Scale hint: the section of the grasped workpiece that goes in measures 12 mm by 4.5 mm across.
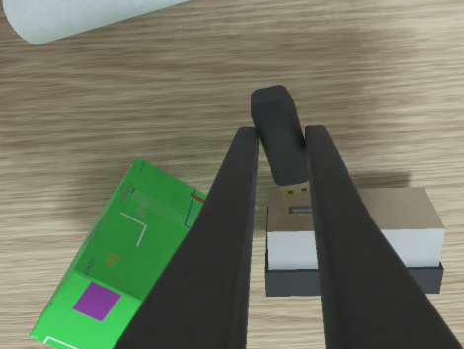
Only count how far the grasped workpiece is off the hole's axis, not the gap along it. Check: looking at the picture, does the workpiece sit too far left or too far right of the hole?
Too far left

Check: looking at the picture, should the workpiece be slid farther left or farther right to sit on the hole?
Farther right

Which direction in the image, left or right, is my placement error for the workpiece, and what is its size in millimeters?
Left, 2.0 mm

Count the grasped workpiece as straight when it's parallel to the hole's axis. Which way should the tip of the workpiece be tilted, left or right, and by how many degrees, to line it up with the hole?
Left, 11 degrees

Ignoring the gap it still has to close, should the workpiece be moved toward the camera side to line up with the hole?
No

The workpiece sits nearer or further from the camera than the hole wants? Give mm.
Nearer, 1.4 mm.

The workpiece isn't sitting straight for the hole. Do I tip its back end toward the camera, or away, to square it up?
Away
